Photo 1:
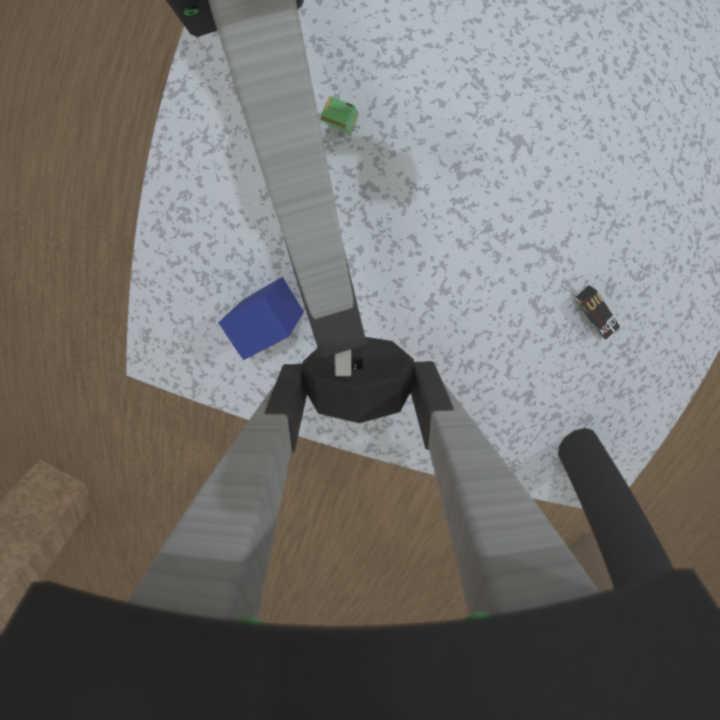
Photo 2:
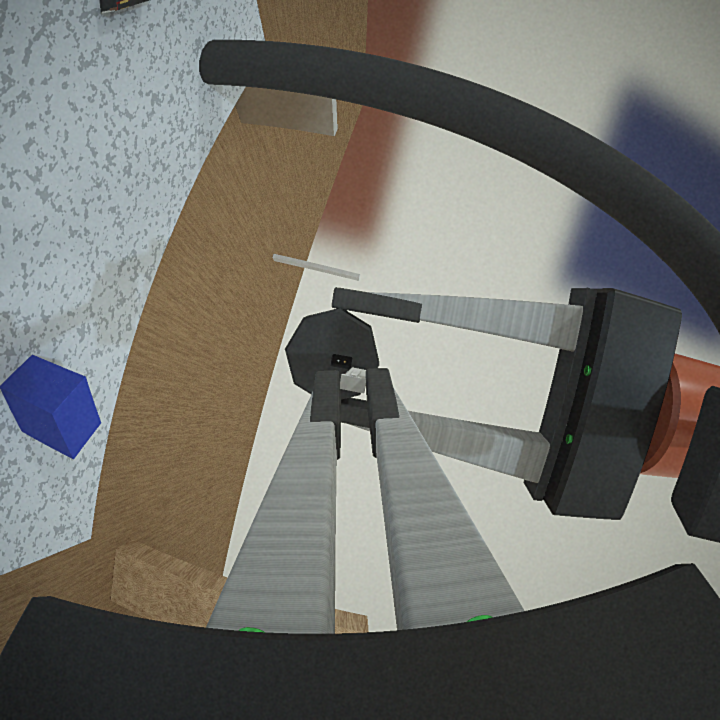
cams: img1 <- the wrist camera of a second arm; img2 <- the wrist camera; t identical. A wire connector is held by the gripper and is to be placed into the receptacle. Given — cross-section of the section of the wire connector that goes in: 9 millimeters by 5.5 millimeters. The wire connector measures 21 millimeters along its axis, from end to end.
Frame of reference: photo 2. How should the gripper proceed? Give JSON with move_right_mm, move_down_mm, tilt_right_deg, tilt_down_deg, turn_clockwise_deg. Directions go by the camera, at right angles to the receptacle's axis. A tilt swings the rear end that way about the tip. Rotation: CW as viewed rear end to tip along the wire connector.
{"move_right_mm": -8.8, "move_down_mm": -5.8, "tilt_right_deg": 7, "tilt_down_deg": 1, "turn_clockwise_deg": 0}

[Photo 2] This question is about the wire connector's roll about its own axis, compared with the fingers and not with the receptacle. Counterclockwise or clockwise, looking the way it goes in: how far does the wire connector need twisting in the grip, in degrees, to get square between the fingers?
counterclockwise, 12 degrees

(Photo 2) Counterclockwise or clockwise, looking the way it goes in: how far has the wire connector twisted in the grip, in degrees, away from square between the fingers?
clockwise, 12 degrees

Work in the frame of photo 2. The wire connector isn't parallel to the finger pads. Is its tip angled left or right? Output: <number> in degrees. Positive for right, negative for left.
+10

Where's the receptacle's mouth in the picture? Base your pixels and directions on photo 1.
x=355, y=363

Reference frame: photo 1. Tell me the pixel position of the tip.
x=343, y=371

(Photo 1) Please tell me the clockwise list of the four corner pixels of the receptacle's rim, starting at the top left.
x=347, y=357, x=362, y=357, x=363, y=369, x=347, y=369

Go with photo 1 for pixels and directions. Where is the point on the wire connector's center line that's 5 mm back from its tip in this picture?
x=343, y=358

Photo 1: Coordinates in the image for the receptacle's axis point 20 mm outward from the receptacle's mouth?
x=354, y=315

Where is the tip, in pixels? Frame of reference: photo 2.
x=360, y=374

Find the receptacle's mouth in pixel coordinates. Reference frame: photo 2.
x=341, y=361

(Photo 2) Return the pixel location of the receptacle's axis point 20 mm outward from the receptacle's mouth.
x=338, y=370

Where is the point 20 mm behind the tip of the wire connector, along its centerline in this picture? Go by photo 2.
x=352, y=383

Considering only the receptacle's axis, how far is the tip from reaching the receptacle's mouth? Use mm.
1.9 mm

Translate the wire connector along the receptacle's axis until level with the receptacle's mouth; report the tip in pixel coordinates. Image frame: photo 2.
x=360, y=373

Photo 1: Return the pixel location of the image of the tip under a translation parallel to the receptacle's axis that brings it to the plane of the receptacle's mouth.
x=343, y=376

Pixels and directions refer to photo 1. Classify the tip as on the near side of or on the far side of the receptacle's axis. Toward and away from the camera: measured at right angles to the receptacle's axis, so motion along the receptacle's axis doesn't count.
Near side

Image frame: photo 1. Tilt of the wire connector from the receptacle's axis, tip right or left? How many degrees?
0°
